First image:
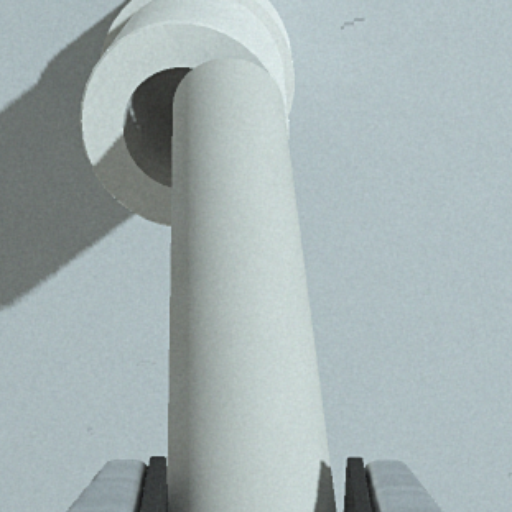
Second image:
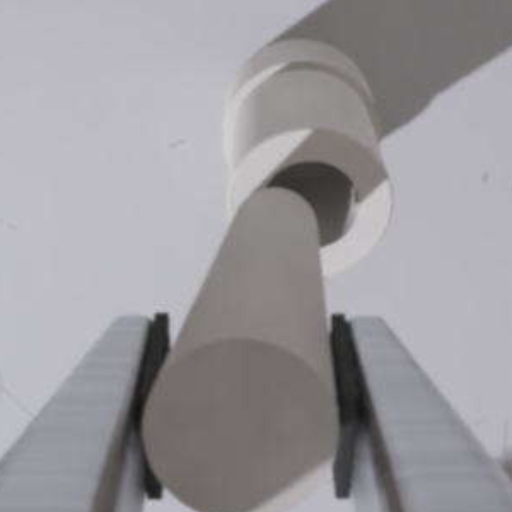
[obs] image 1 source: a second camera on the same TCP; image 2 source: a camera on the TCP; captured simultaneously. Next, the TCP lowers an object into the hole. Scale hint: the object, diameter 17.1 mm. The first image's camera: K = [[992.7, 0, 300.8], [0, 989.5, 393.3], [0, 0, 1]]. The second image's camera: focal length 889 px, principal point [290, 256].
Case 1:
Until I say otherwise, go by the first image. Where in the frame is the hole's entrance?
[184, 130]

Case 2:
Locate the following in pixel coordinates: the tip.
[228, 109]

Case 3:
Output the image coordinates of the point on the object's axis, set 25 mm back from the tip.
[234, 204]

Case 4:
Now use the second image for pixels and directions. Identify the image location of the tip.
[274, 230]

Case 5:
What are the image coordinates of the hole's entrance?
[310, 206]

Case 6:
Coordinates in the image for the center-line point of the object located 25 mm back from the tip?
[270, 256]

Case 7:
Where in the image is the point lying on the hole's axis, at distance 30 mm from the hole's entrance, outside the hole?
[320, 283]

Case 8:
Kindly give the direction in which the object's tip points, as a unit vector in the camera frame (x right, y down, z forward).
[0.01, -0.20, 0.98]

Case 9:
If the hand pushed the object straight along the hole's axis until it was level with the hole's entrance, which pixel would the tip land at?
[274, 224]

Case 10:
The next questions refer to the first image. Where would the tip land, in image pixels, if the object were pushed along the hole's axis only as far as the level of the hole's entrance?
[229, 105]

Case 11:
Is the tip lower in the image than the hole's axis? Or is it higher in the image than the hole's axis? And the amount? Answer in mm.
4 mm higher

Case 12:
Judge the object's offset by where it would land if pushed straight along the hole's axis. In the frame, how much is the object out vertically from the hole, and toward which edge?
4 mm, toward the top edge

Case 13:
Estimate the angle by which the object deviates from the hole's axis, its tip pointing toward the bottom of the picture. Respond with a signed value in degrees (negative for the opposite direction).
-17
